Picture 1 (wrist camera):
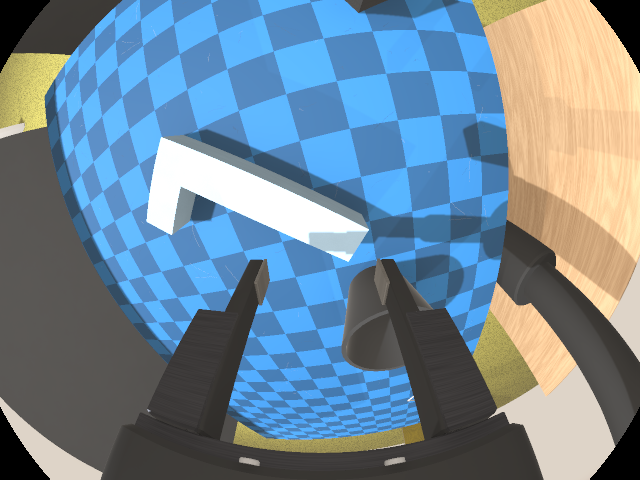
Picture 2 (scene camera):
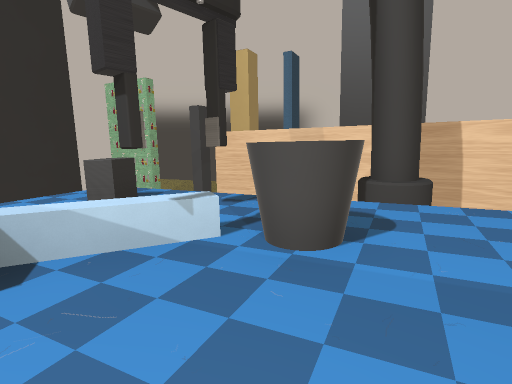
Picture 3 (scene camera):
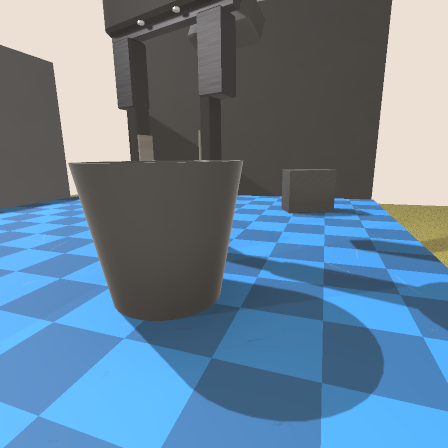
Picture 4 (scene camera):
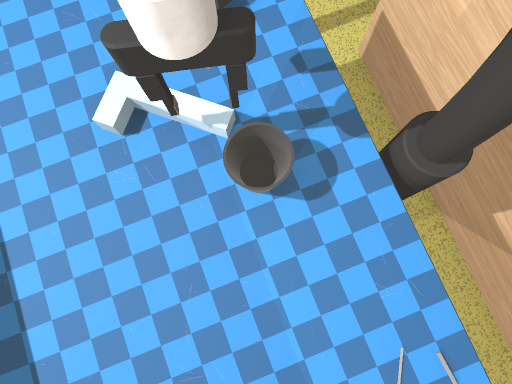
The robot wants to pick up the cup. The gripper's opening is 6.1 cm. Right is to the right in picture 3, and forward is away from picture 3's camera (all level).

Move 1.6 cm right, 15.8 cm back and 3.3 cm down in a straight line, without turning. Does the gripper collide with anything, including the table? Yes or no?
Yes
